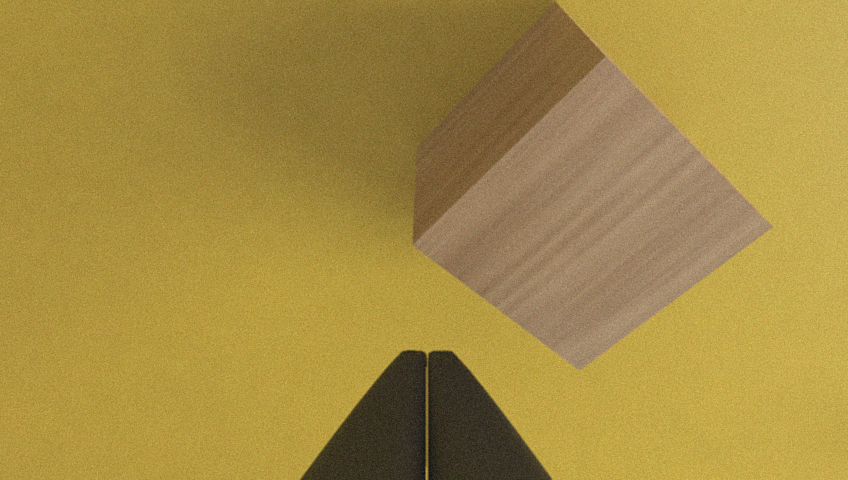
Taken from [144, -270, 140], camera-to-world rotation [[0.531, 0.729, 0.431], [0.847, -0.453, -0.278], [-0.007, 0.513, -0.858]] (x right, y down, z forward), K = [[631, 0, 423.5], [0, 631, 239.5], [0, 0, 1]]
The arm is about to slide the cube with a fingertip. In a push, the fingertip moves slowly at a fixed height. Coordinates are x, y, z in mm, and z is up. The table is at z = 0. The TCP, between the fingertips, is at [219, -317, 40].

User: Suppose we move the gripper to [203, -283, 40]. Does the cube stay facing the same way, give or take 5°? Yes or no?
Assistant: No

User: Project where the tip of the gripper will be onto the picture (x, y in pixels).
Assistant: [541, 226]
